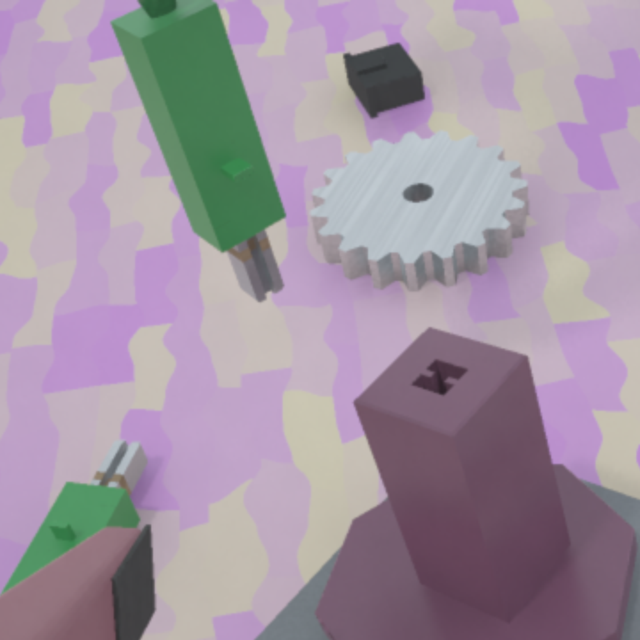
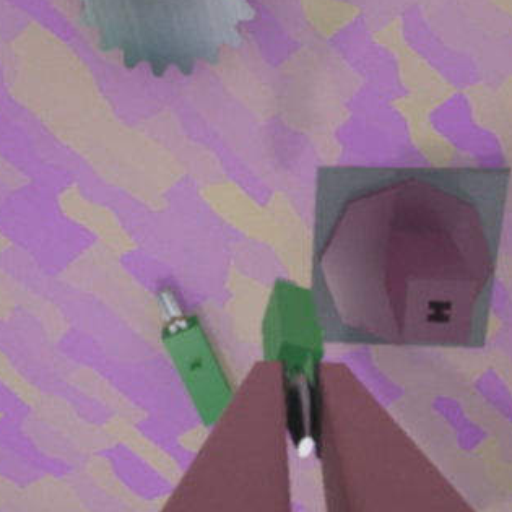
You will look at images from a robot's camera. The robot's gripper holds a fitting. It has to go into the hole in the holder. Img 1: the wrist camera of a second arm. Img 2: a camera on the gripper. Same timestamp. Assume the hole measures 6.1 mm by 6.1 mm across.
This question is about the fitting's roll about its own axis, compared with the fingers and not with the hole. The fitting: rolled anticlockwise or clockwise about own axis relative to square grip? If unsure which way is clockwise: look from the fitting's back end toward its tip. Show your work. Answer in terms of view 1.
Across its tip, its midline runs from (252, 297) to (275, 284)
Square in the fingers, that would run from (254, 299) to (272, 283)
So it's rolled about 14° clockwise
Final answer: Clockwise
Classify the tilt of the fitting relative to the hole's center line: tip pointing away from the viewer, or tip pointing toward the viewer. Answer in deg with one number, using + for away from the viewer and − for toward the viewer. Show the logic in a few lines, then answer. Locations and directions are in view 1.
If it were straight, the fitting would be seen about 58° from end-on
It's seen about 56° from end-on
Its back end leans 58 - 56 = 2° toward the viewer, so its tip points away from the viewer
Final answer: +2
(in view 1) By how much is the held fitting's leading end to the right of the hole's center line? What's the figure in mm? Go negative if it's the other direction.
-20.9
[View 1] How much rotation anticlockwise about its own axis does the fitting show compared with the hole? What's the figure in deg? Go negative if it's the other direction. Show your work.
Across its tip, its midline runs from (252, 297) to (275, 284)
Matched to the hole, that would run from (254, 299) to (272, 283)
So it's rolled about 14° clockwise
Final answer: -14
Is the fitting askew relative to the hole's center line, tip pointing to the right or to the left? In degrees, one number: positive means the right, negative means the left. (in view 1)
-2
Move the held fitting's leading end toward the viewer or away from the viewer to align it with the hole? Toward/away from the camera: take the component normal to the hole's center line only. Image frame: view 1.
Toward
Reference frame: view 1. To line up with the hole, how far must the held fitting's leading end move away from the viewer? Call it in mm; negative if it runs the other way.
-36.5
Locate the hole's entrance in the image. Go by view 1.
(439, 376)
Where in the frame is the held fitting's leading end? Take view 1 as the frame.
(263, 291)
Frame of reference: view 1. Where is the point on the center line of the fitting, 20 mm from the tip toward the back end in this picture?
(226, 187)
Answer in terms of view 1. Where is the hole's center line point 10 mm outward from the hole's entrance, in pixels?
(423, 321)
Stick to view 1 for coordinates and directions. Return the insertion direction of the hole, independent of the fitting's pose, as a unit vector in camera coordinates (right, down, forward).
[0.19, 0.72, 0.67]
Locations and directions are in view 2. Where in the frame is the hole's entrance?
(439, 312)
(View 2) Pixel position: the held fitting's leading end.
(283, 286)
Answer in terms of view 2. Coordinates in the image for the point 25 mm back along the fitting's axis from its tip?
(288, 326)
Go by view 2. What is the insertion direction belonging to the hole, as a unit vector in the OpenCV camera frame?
[-0.01, -0.38, 0.92]
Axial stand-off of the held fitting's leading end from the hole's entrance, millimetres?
0.3 mm
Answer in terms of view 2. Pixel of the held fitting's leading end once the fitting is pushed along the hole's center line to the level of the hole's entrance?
(283, 286)
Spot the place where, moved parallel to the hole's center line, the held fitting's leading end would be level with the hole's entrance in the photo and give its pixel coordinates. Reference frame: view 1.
(264, 292)
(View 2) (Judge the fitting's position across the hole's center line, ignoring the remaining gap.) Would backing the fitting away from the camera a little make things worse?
No
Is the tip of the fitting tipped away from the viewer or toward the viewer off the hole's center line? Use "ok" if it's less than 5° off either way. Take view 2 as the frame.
ok
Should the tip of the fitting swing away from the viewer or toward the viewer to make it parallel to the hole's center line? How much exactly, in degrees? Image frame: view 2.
Away, 1°
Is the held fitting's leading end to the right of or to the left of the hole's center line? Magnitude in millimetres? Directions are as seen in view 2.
Left, 38.5 mm
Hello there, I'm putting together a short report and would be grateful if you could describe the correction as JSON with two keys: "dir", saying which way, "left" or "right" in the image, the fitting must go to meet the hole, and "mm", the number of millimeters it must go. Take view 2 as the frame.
{"dir": "right", "mm": 38.5}
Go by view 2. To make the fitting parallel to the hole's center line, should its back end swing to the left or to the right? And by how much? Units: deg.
Left, 3°
